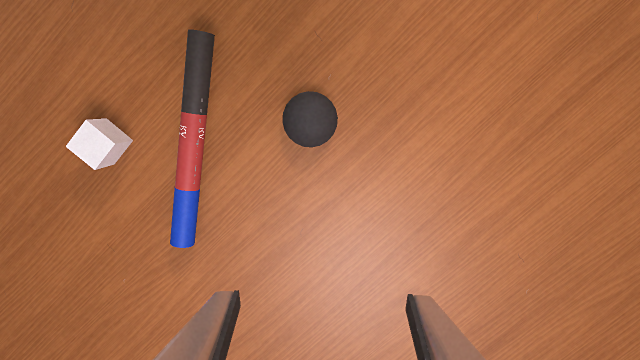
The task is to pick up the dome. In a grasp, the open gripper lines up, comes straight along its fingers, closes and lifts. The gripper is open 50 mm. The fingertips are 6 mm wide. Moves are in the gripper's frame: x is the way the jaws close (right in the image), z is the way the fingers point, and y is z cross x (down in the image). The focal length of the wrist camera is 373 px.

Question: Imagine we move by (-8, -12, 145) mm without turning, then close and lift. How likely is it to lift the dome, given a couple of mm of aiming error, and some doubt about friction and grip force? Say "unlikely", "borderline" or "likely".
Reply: borderline
